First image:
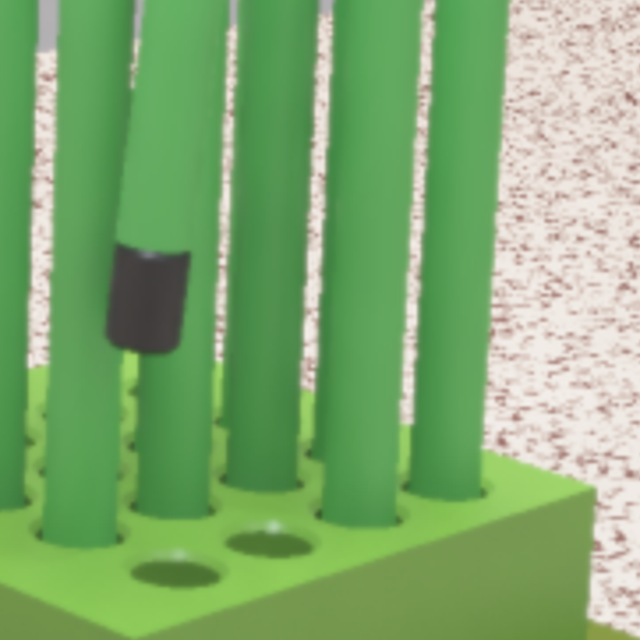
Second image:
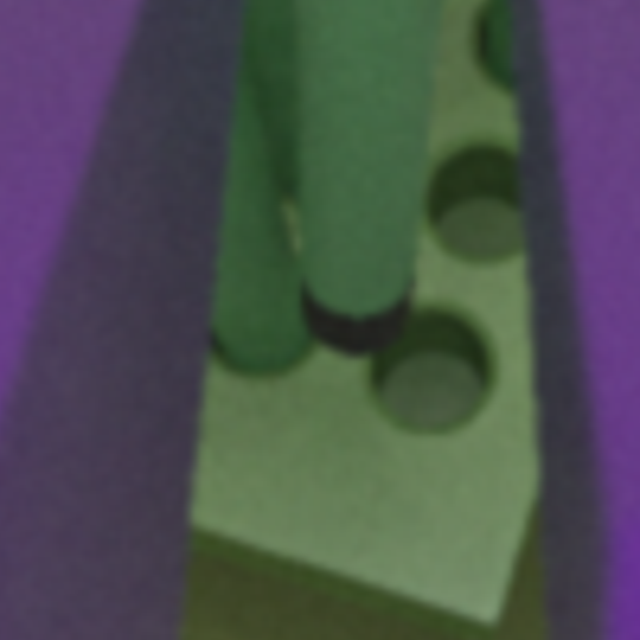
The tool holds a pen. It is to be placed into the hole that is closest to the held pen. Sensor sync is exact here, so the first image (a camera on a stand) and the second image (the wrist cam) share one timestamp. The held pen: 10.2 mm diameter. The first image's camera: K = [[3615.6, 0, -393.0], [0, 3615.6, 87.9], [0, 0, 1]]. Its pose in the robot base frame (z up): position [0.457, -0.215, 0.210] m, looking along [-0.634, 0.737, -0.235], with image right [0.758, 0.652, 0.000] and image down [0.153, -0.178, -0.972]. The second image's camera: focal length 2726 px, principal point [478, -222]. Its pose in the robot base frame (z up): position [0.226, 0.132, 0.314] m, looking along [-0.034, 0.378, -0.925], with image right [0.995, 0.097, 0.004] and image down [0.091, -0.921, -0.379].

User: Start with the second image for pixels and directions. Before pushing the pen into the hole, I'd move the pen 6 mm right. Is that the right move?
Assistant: No. Tilt the pen's rear end 3 degrees left and 5 degrees down in the image, pivoting on its bottom. Then make that move, and slide it straight in.

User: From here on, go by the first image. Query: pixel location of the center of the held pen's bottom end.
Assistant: [141, 347]

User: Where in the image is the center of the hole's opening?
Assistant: [175, 568]

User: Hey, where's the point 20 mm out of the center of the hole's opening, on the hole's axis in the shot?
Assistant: [181, 427]

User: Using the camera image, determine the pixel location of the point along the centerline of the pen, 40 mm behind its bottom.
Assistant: [177, 53]

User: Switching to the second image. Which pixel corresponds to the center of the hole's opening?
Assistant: [430, 365]

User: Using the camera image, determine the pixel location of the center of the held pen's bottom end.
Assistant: [356, 305]

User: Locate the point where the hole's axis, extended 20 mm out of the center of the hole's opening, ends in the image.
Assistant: [427, 327]

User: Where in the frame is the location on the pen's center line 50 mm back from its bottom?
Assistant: [364, 114]

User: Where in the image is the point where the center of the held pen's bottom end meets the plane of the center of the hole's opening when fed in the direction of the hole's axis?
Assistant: [367, 364]

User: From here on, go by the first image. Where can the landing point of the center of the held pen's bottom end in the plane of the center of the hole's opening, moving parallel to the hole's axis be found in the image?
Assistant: [133, 558]
